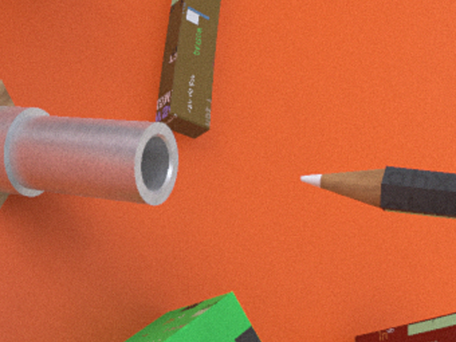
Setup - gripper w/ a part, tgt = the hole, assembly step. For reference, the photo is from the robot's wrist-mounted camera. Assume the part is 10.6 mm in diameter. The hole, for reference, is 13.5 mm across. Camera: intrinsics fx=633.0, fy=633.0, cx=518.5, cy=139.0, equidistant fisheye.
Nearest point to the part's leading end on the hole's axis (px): (302, 175)

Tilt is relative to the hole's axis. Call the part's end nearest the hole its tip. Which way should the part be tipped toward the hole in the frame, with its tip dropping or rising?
dropping
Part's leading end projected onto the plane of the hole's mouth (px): (155, 166)
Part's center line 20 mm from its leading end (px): (387, 188)

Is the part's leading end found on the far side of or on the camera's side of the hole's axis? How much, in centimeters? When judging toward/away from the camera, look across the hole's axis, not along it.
0.07 cm to the camera's side

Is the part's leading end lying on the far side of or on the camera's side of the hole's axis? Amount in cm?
0.07 cm to the camera's side
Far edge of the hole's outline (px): (171, 165)

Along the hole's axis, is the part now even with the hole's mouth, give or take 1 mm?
No
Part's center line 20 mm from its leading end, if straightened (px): (386, 184)
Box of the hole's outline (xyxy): [142, 136, 171, 191]
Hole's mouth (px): (157, 163)
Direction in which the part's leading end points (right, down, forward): [-0.99, -0.10, -0.03]
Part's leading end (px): (301, 178)
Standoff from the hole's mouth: 3.98 cm

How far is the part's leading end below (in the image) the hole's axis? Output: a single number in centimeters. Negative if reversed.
0.06

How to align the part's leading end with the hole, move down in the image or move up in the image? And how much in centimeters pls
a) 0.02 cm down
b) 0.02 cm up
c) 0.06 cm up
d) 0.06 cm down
c
